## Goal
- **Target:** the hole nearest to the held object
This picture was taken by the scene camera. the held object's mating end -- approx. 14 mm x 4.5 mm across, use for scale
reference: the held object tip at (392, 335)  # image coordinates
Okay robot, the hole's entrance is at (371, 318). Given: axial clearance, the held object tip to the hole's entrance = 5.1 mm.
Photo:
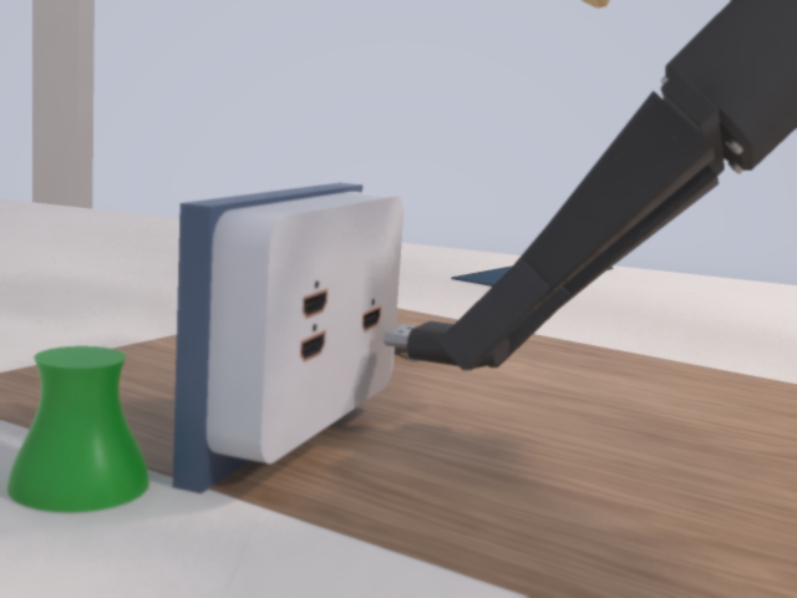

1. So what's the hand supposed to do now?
Tilt the held object's tail end 4° away from the camera, pivoting on its tip. Shift the held object 4.0 mm up in the image and 6.2 mm toward the camera. Then push it straight in.
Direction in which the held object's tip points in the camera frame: [-0.91, -0.12, 0.39]
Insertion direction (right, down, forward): [-0.94, -0.13, 0.32]
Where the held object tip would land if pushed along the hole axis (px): (376, 333)
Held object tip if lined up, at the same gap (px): (387, 321)
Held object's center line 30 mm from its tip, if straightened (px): (487, 349)
